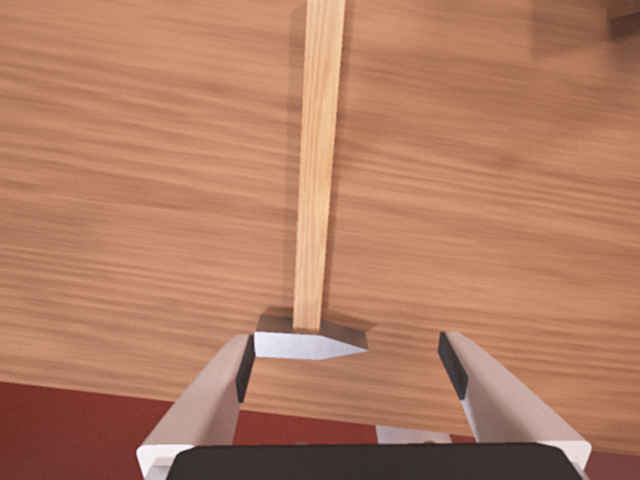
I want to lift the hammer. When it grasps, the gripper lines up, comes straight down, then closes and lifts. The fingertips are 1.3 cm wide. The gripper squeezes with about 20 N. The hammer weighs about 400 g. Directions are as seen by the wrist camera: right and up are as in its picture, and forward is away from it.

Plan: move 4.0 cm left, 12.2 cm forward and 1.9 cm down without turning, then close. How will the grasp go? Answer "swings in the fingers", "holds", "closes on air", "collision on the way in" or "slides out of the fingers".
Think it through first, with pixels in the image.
Open fingertips: [234, 322] and [340, 321]
Their height above the table: 1.3 cm
Way in: clear.
The fingers overlap it by 1.1 cm from their tips.
Width at the pads: 5.4 cm
Once gripped, the pads press on it about 5° from head-on.
Weight: about 400 g
Center of mass: [303, 319], 1.1 cm horizontally from the middle of where it's gripped
The pads can hold that.
Answer: holds
